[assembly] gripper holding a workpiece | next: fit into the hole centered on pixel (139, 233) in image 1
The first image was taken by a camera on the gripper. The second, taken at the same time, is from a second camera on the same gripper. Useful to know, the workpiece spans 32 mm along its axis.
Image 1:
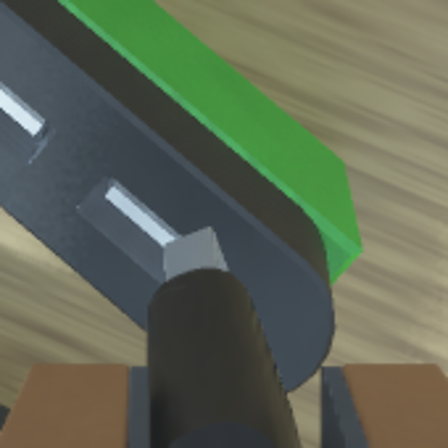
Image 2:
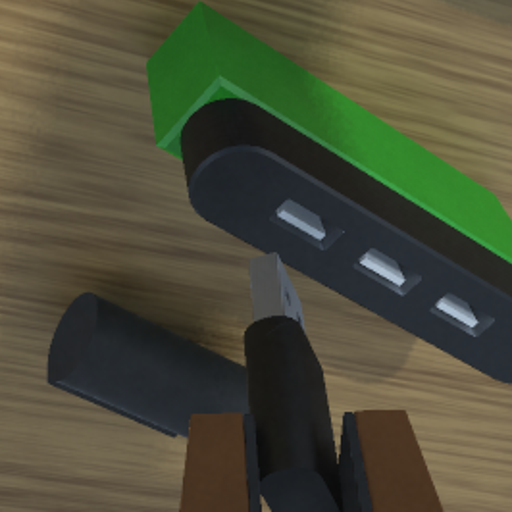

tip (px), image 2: (274, 280)
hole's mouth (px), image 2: (306, 225)
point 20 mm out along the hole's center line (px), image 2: (339, 325)
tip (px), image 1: (211, 298)
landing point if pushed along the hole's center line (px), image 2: (260, 227)
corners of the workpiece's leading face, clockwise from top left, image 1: (163, 242), (211, 224), (259, 353), (210, 371)
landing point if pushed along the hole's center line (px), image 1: (216, 240)
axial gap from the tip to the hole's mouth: 11 mm
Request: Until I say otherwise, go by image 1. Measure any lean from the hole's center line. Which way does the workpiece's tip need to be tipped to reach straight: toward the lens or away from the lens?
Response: Toward the lens, by 4.3°.
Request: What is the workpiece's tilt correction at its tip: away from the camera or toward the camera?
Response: The tip needs 4.3° toward the camera.
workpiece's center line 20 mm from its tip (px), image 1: (228, 428)
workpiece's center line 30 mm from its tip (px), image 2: (299, 485)
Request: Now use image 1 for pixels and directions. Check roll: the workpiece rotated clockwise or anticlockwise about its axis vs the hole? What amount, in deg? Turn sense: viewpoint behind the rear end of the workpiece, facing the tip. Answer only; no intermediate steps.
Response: clockwise, 30.0°
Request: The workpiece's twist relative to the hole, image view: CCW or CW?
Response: CW
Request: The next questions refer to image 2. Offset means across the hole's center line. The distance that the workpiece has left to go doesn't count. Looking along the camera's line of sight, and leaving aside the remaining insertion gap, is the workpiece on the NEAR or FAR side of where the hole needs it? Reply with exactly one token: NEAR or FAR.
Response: NEAR
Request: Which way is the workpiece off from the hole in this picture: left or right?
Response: left
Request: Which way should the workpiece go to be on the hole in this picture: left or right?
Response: right
